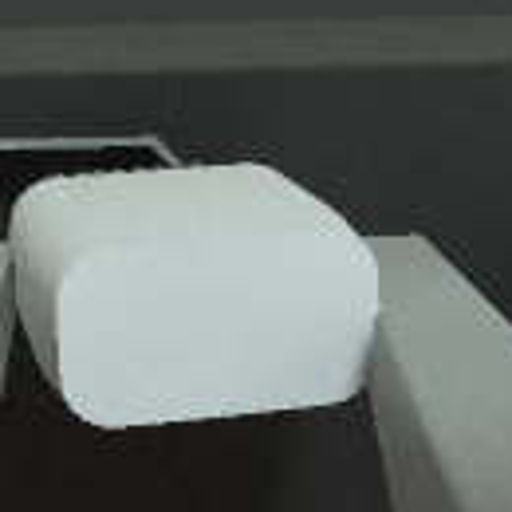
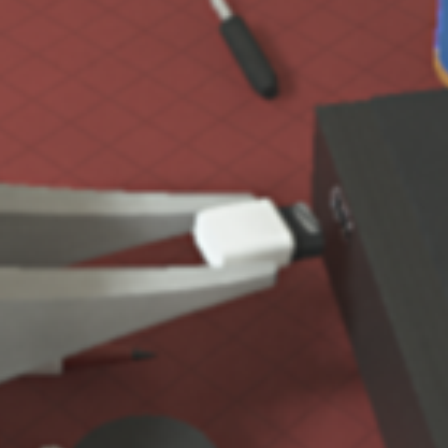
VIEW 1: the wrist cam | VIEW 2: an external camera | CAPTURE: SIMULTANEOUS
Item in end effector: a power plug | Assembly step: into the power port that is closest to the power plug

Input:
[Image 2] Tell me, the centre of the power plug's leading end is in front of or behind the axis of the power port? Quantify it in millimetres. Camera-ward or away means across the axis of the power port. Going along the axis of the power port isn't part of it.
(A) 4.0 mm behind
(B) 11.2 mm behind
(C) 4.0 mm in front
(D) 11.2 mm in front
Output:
C
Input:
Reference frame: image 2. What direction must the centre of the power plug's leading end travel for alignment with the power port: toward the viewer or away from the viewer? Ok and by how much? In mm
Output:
4.0 mm away
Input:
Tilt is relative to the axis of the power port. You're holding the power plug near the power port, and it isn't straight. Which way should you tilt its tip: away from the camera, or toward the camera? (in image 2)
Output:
toward
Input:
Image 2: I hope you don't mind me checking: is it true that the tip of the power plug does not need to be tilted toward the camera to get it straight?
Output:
No
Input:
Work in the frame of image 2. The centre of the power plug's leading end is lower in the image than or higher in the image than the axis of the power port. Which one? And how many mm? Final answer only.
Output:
1.8 mm lower
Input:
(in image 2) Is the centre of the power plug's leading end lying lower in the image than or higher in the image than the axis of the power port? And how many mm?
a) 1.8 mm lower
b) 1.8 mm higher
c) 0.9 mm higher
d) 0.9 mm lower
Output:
a
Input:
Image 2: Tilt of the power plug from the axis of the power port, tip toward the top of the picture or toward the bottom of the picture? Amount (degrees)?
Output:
2 deg up
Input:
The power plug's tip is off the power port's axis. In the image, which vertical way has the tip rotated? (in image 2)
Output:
Up
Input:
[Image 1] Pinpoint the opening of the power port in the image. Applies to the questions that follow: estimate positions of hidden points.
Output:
(77, 194)
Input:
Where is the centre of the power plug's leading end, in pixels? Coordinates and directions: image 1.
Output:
(128, 217)
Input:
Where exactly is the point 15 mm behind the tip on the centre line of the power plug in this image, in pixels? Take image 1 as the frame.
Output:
(170, 267)
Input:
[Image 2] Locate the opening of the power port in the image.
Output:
(342, 215)
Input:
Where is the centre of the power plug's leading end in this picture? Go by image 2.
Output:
(311, 226)
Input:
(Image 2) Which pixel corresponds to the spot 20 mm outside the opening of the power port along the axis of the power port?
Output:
(267, 225)
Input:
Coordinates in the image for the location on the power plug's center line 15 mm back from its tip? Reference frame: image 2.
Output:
(259, 235)
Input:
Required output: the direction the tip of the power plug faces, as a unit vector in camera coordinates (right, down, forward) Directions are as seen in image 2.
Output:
[0.92, -0.14, 0.37]
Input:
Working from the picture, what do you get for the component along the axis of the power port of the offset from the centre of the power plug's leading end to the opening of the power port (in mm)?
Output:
9.2
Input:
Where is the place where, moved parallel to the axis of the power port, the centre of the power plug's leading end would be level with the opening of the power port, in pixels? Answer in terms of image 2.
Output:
(346, 222)
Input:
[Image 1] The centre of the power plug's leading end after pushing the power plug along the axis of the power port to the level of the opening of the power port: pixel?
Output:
(131, 175)
